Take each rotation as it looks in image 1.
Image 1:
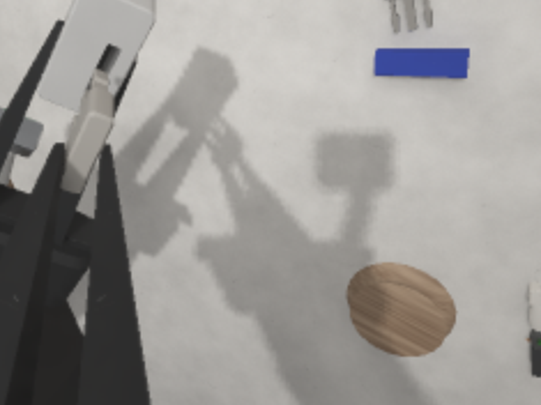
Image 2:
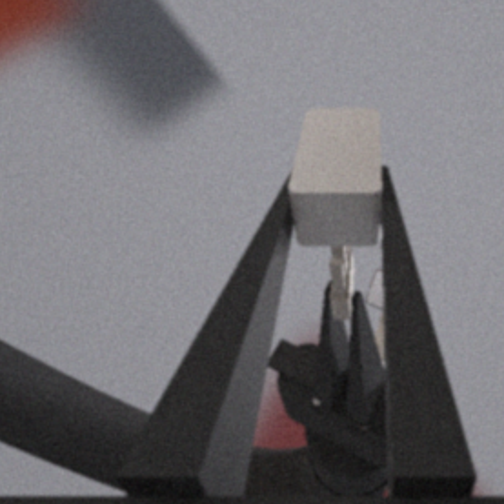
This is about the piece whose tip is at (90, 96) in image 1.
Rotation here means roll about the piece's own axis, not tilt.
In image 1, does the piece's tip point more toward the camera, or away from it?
Away

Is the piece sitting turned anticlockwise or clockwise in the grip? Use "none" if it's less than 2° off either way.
Clockwise

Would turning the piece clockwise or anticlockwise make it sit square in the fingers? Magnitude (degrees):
Anticlockwise, 23°
